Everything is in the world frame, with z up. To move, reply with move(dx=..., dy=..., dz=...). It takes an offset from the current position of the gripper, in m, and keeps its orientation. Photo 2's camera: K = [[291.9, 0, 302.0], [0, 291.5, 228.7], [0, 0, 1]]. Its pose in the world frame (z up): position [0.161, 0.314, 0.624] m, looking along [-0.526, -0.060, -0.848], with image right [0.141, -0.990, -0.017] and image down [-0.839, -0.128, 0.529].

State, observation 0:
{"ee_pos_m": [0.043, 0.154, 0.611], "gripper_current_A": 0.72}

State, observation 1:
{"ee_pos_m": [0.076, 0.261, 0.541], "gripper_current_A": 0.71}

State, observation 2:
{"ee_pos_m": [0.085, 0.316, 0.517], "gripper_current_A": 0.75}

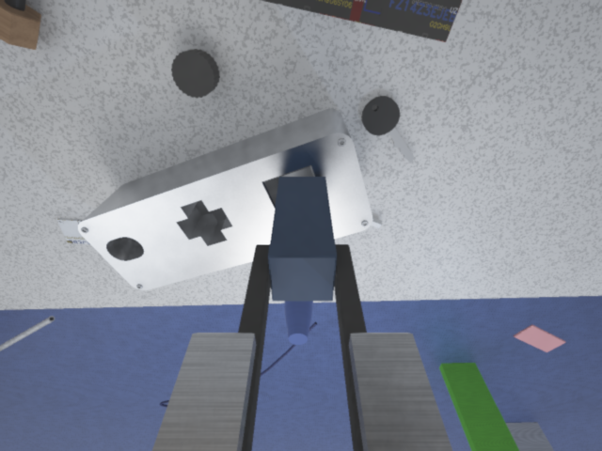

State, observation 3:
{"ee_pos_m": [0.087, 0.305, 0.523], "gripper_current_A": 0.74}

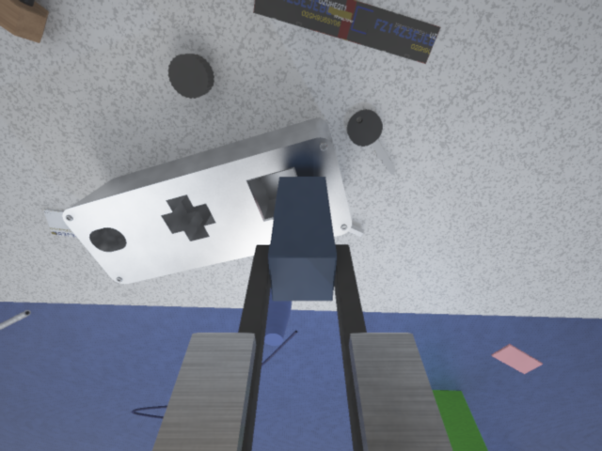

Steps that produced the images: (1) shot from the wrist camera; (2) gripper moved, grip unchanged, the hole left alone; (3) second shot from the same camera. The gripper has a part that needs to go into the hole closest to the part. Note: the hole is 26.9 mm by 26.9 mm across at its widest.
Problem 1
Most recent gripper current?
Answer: 0.74 A

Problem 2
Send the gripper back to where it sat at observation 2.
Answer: move(dx=-0.002, dy=0.011, dz=-0.006)
